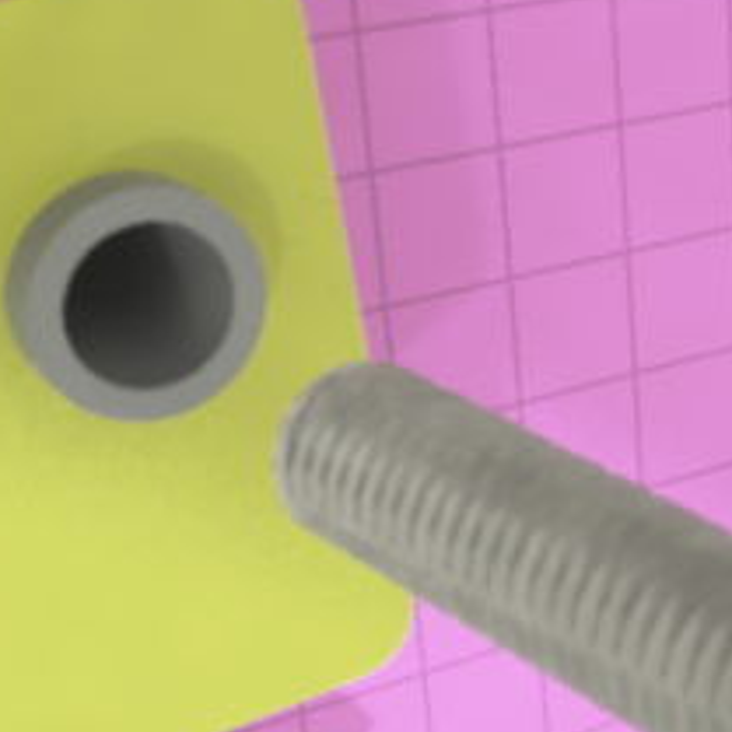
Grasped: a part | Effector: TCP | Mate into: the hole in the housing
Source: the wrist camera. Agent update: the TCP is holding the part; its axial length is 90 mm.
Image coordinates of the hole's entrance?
(150, 306)
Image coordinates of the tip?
(354, 446)
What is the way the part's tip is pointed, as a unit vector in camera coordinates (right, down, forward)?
[-0.68, -0.30, 0.67]
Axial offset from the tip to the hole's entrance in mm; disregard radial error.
45.2 mm
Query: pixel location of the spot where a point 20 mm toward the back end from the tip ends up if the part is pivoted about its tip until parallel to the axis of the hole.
(462, 529)
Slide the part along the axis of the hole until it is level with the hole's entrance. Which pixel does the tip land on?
(160, 298)
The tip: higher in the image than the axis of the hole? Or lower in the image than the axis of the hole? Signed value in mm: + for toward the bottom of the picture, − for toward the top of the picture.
-0.6
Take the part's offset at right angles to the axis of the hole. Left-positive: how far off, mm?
-1.1 mm
